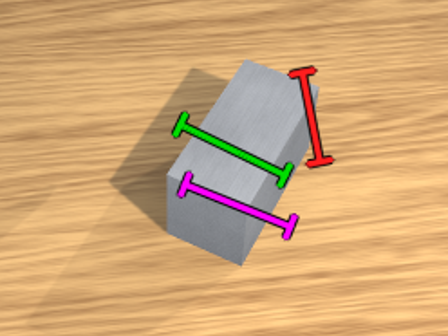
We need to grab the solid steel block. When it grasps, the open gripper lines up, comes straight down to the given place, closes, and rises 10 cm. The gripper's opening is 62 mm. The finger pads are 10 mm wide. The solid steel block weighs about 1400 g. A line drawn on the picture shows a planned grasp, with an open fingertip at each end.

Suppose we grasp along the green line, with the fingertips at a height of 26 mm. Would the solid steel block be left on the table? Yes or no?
No
